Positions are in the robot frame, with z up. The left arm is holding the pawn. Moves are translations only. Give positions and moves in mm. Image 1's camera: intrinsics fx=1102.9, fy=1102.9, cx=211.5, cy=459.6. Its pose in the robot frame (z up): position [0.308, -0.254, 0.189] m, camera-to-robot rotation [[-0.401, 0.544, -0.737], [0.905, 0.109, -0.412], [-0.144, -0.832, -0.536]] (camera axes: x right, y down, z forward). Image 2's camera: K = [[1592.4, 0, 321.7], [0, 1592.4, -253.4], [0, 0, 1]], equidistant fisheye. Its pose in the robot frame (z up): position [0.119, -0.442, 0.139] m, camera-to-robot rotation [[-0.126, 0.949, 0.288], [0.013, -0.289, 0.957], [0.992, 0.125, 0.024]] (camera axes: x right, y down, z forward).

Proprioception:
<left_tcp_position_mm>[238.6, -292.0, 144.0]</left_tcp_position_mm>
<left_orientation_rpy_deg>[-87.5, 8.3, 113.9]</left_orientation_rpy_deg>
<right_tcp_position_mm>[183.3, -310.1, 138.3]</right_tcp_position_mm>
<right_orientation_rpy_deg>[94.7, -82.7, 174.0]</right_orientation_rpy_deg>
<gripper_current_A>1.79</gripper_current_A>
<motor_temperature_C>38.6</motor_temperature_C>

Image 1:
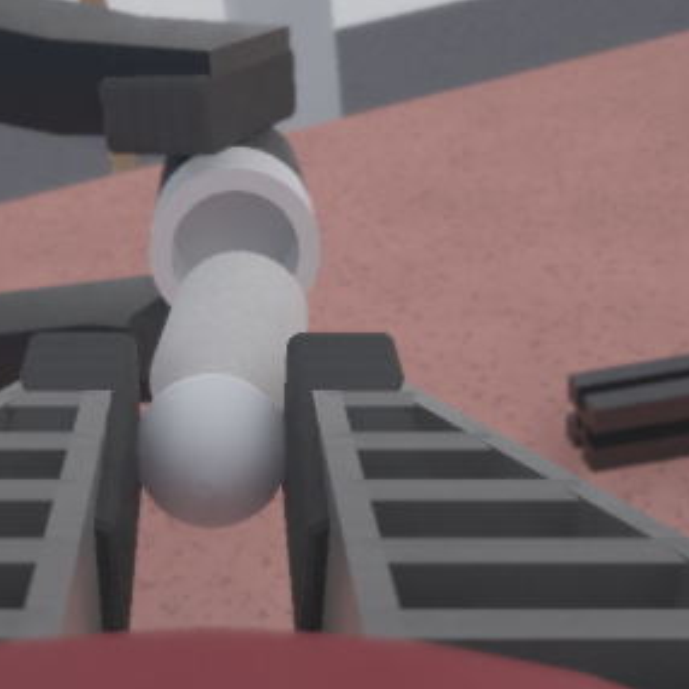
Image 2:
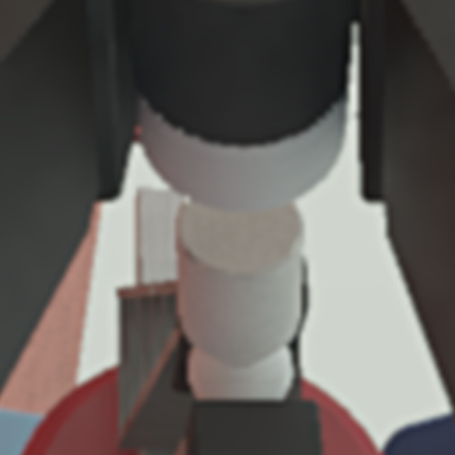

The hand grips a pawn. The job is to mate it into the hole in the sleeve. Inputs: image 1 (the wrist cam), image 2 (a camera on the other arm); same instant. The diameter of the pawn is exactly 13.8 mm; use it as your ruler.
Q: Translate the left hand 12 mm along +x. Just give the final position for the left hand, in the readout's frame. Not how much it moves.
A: [250.6, -292.0, 144.0]
